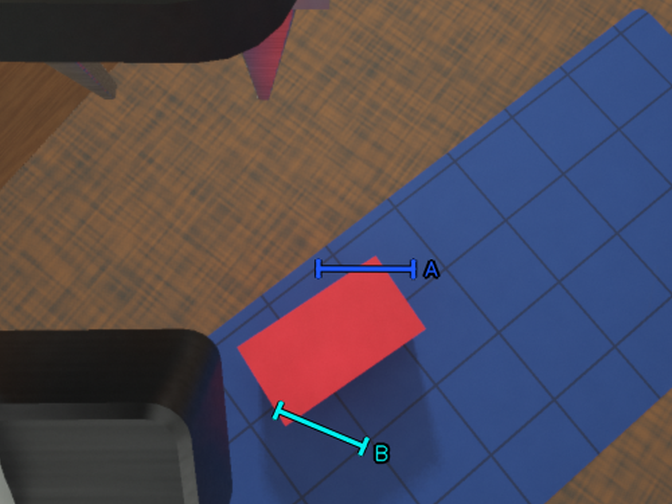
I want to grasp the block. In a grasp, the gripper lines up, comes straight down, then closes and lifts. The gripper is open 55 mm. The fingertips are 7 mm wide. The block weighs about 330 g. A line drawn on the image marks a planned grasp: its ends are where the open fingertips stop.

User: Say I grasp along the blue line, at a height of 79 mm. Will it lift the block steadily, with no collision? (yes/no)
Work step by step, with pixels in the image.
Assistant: Open fingertips: (318, 268) and (413, 269)
Way in: clear.
Between the pads: nothing. They close 4 mm short of it.
Answer: no
